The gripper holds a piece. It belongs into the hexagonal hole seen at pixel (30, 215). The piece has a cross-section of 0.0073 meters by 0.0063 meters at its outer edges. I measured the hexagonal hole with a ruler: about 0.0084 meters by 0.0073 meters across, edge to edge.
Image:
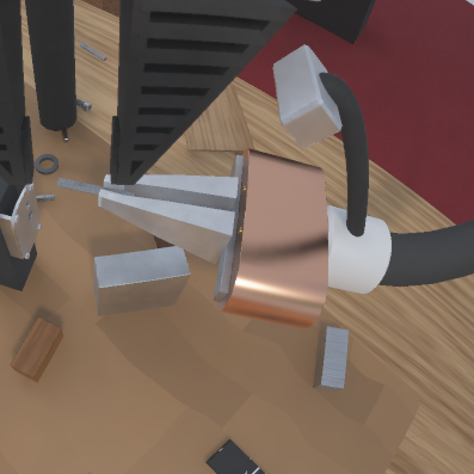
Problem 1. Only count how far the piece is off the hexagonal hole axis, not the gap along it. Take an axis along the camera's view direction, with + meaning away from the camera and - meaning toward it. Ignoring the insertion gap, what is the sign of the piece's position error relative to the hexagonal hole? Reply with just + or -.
-
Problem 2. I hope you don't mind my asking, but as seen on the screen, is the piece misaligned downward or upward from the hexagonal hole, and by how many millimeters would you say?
Upward, 29.7 mm
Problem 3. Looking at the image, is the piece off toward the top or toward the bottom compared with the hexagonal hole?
It's off toward the top of the image.
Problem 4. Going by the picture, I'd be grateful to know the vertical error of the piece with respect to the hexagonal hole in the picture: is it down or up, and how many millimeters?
Up, 29.7 mm
